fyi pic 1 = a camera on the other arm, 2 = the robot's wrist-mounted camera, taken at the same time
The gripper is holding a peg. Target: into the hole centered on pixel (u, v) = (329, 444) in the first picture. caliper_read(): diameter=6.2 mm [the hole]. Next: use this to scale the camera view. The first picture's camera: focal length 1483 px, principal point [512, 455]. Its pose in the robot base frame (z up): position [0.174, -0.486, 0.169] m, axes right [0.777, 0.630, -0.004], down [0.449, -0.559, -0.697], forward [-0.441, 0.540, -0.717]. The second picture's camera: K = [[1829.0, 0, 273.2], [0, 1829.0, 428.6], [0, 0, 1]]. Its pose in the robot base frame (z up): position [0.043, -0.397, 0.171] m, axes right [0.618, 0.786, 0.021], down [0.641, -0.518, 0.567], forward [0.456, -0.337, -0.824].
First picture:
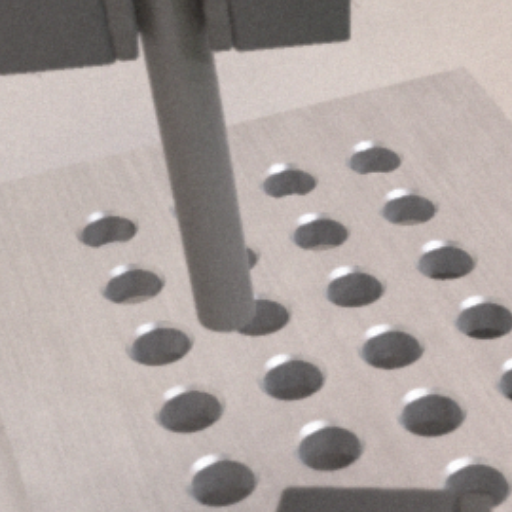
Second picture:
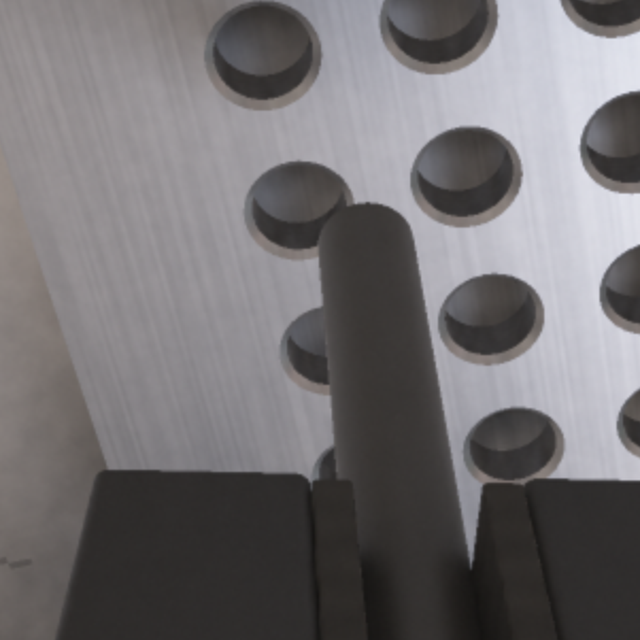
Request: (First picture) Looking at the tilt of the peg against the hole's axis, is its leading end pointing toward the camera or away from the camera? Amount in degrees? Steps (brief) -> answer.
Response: If it were straight, the peg would be seen about 50° from end-on
It's seen about 50° from end-on
Its back end leans 50 - 50 = 0°
Answer: 0°
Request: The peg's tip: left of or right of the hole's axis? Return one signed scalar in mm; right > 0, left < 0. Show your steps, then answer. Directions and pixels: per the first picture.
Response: Leading end at [227, 319], hole at [329, 444]
Gap along the axis ≈ 14.7 mm
Pushed straight in, it lands at [248, 431]
Its miss has a component of 77.1 px left
Scale that way ≈ 10.18 px/mm
Offset = 77.1 / 10.18 = 7.6 mm
Answer: -7.6
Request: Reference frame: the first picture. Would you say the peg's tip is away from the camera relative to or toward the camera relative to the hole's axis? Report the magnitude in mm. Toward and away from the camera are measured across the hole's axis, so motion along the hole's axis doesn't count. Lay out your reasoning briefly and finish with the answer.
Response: The first picture: leading end at [227, 319], hole at [329, 444]
The second picture: leading end at [365, 239], hole at [466, 177]
Let g be the gap along the axis, d the offset away from the first picture's camera, and s the offset to the right in the first picture
s ≈ -7.6 mm
In the first picture it looks 12.7 mm out along the axis: 0.71 g + 0.71 d + 0.03 s = 12.7
In the second picture it looks 2.0 mm out along the axis: 0.46 g - 0.85 d + 0.24 s = 2.0
Solving: g = 14.7 mm, d = 3.5 mm
Answer: away, 3.5 mm
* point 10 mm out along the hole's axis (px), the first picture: [319, 370]
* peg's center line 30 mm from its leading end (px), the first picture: [173, 26]
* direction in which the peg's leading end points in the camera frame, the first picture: [0.00, 0.70, 0.72]
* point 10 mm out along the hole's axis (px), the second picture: [484, 253]
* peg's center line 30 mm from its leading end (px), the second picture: [408, 574]
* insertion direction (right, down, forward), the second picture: [-0.02, -0.57, 0.82]
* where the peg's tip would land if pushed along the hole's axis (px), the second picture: [350, 127]
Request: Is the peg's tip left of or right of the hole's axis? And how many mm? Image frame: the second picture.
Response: left, 6.6 mm
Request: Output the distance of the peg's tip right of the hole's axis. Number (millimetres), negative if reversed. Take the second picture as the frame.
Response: -6.6
